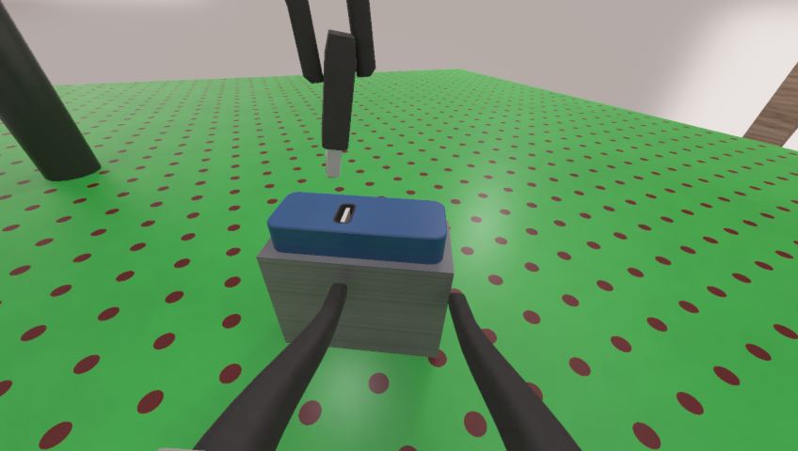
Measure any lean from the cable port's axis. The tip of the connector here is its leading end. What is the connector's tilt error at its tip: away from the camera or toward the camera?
The tip is off by 3° away from the camera.

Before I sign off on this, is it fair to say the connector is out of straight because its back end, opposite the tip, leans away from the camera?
No

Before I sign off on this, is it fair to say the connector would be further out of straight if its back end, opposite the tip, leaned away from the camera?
No

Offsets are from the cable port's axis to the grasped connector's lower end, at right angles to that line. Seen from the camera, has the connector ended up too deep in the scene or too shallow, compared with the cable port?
Too deep

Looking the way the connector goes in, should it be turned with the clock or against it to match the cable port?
With it

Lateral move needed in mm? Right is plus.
3.0 mm

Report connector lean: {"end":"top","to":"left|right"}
{"end":"top","to":"right"}

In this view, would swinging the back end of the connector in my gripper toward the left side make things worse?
No

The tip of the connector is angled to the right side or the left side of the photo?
It is angled to the left side.
